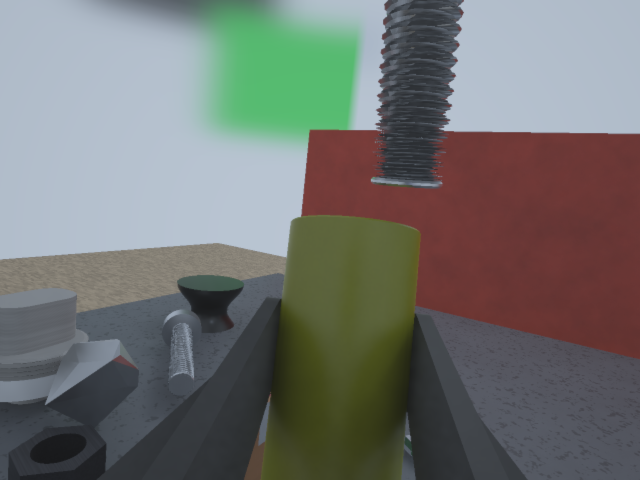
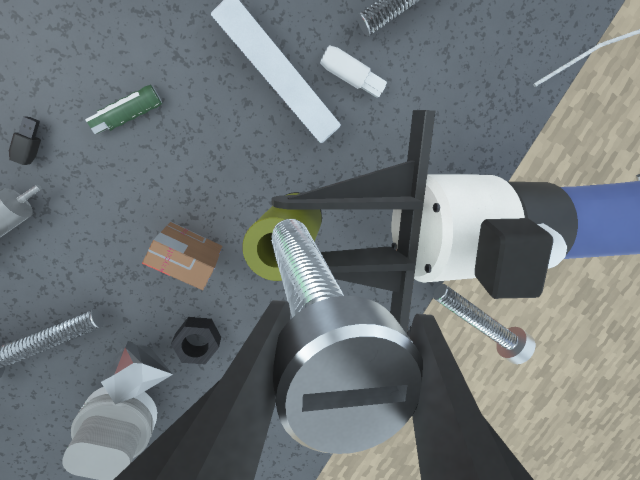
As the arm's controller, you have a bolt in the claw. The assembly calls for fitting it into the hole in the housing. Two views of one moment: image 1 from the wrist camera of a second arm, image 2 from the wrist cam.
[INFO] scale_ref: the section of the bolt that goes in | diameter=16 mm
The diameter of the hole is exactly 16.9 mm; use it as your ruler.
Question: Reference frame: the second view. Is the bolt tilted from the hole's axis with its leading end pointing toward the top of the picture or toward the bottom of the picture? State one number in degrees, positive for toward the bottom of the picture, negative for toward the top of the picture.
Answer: -2.2

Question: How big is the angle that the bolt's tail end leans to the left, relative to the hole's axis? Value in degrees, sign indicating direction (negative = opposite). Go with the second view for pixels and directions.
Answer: -17.2

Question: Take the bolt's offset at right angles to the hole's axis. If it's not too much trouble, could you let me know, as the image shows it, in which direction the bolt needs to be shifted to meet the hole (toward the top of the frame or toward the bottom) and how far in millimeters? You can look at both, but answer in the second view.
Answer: Toward the bottom of the frame, 9.7 mm

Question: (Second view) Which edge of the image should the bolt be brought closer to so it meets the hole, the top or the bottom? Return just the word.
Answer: bottom
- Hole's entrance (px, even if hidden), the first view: (354,227)
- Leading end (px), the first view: (405,185)
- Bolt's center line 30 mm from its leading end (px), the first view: (420,38)
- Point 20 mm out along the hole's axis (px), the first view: (362,147)
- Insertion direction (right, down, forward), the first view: [-0.11, 0.99, -0.11]
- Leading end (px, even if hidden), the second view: (289,235)
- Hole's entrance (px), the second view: (274,250)
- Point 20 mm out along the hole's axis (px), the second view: (264,265)
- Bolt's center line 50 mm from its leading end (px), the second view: (309,285)
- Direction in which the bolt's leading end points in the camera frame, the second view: [-0.20, -0.32, 0.93]
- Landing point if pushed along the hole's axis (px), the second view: (293,230)
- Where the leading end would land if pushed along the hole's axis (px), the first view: (402,226)

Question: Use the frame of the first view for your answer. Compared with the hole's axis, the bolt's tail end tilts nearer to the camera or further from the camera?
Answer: Nearer

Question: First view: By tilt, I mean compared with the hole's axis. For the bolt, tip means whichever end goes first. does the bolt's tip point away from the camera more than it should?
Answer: yes
